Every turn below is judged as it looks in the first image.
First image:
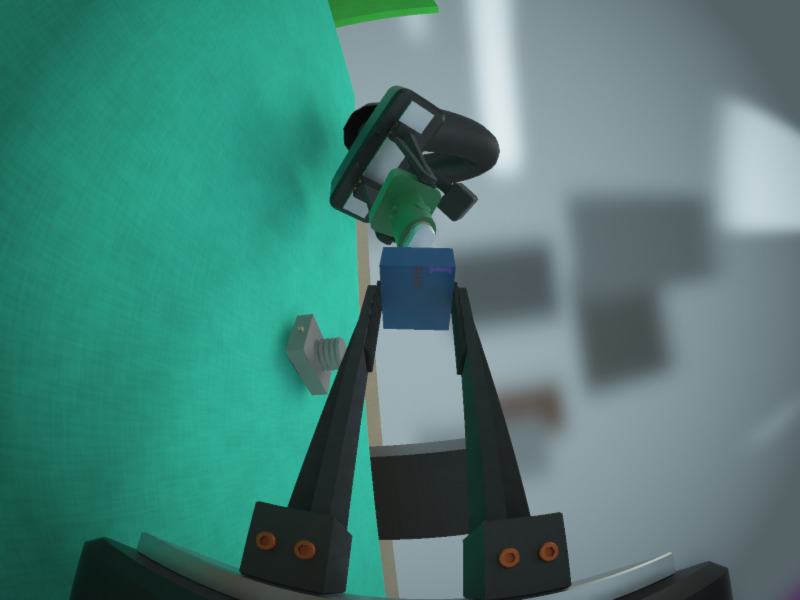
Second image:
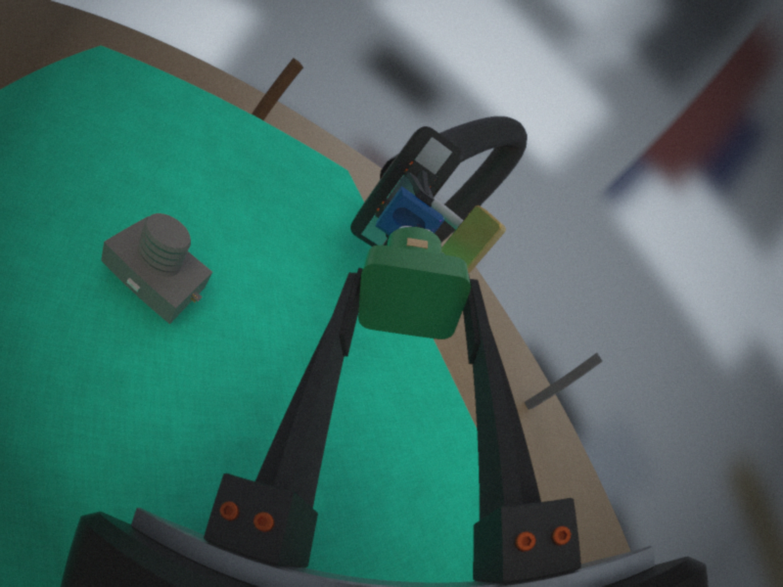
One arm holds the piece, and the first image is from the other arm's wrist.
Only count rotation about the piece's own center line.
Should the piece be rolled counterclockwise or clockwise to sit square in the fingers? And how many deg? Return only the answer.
clockwise, 7 degrees

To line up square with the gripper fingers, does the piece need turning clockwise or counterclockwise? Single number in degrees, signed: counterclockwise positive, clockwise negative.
-7
